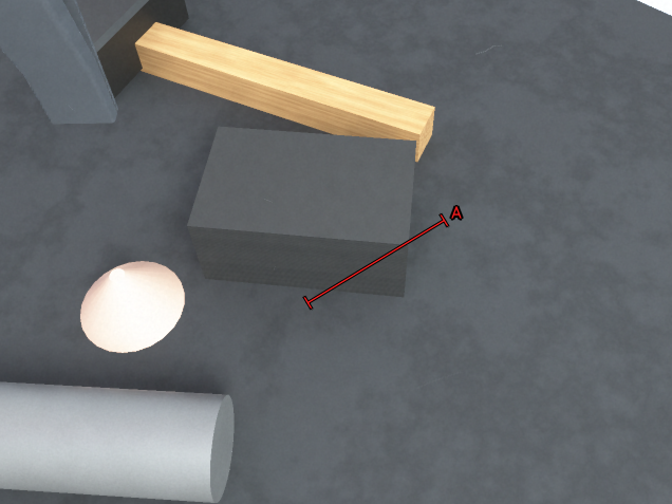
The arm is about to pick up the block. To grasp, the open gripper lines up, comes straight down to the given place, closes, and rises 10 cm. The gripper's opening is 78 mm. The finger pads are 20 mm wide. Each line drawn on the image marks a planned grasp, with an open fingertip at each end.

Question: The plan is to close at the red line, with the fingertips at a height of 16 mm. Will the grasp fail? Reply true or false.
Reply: true
